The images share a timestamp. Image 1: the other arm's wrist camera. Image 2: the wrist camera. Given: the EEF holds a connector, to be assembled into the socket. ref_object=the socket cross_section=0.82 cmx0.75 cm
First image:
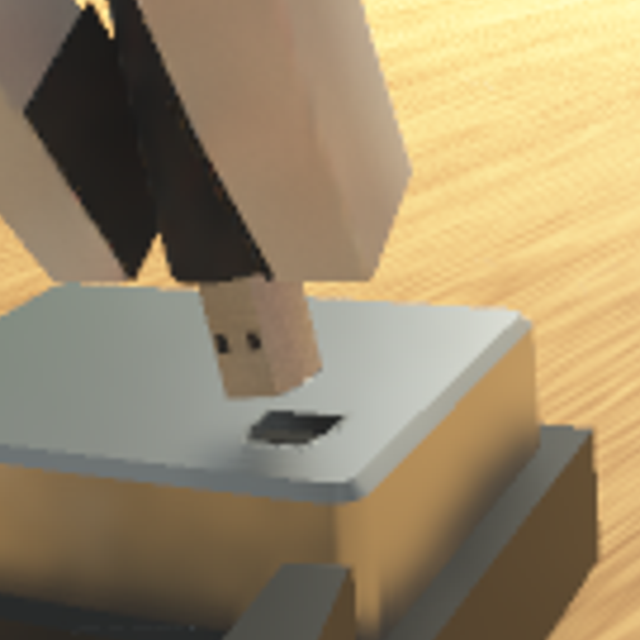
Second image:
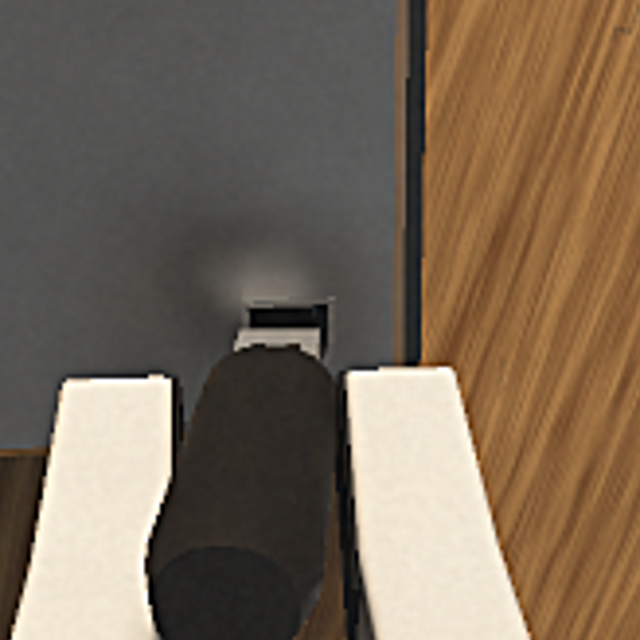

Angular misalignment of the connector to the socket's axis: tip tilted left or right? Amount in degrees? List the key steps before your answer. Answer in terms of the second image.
Tip at x=280, y=363
50 mm back along its center line: x=228, y=594
If it were straight, that would be at x=333, y=597
The difference has a component of 101.3 px left
At about 13.91 px/mm, that's 101.3 / 13.91 = 7.3 mm
Its rear end leans asin(7.3 / 50) = 8° that way, so its tip points right
Answer: 8° right
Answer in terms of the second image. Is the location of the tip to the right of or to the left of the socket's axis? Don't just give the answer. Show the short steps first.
Tip at x=280, y=363, socket at x=289, y=341
Gap along the axis ≈ 4.6 mm
Pushed straight in, it lands at x=277, y=349
Its miss has a component of 13.1 px left
Scale that way ≈ 9.53 px/mm
Offset = 13.1 / 9.53 = 1.4 mm
Answer: left
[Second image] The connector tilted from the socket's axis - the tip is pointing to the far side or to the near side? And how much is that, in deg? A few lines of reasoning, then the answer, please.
Tip at x=280, y=363
50 mm back along its center line: x=228, y=594
If it were straight, that would be at x=333, y=597
The difference has a component of 23.3 px to the near side
At about 12.19 px/mm, that's 23.3 / 12.19 = 1.9 mm
Its rear end leans asin(1.9 / 50) = 2° that way, so its tip points to the far side
Answer: 2° to the far side
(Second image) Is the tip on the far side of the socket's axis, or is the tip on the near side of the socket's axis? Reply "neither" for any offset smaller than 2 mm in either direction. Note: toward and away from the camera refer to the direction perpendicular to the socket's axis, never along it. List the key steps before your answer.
The second image: tip at x=280, y=363, socket at x=289, y=341
The first image: tip at x=270, y=386, socket at x=290, y=428
Let g be the gap along the axis, d the offset away from the second image's camera, and s the offset to the right in the second image
s ≈ -1.4 mm
In the second image it looks 2.0 mm out along the axis: 0.33 g + 0.94 d + 0.01 s = 2.0
In the first image it looks 4.2 mm out along the axis: 0.93 g - 0.36 d - 0.12 s = 4.2
Solving: g = 4.5 mm, d = 0.5 mm
Answer: neither
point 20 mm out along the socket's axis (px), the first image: x=268, y=227
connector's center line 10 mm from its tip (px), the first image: x=245, y=285
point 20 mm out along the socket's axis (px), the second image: x=306, y=410
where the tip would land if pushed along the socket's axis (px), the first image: x=275, y=430
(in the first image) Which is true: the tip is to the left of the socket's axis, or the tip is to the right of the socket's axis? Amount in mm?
1.5 mm left
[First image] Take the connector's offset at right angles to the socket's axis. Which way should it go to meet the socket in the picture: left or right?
Right
